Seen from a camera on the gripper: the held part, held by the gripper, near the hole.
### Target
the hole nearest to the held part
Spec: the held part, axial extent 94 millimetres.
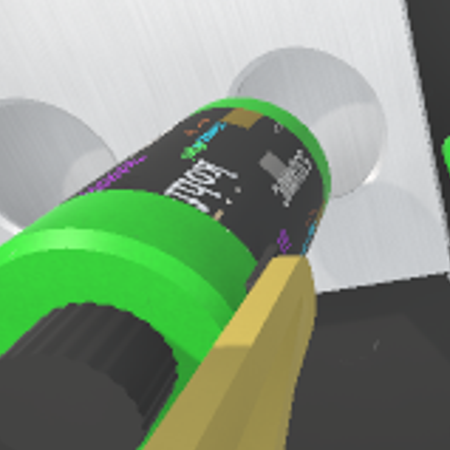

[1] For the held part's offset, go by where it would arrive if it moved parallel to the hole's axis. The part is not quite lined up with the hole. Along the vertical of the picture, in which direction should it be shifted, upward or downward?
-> Upward
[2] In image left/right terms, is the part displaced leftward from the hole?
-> Yes
